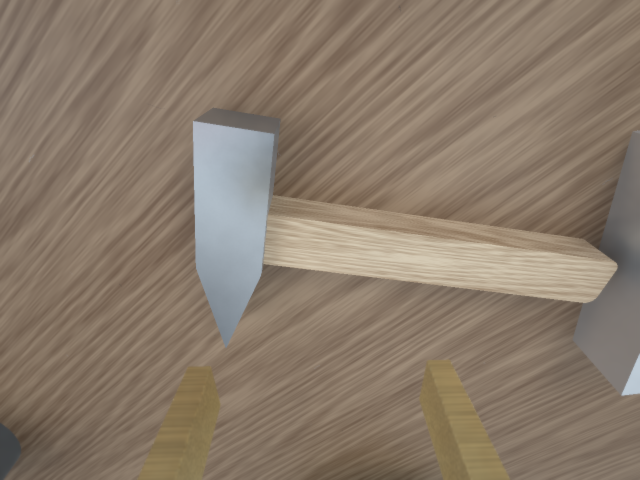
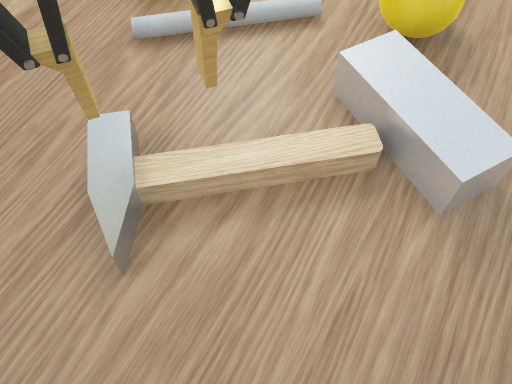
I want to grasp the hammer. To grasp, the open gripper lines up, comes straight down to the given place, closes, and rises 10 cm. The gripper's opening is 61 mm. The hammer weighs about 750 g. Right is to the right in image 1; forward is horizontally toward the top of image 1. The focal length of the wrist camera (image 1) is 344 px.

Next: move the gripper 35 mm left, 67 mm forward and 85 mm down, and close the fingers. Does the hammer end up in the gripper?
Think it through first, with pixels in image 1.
Open fingertips: (156, 102) and (305, 99)
Their height above the table: 14 mm
Way in: clear.
The fingers overlap it by 16 mm from their tips.
They meet a corner or a slope.
That's too steep for friction to hold.
Answer: No

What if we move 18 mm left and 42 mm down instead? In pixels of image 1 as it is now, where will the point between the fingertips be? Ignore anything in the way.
(273, 293)

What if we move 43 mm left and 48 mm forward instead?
(127, 244)

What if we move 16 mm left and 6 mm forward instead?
(265, 370)

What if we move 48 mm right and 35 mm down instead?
(443, 303)

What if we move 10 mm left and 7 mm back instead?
(287, 400)

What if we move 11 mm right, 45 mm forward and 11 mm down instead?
(362, 232)

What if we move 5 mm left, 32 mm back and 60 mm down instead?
(307, 322)

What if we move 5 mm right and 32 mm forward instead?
(338, 298)
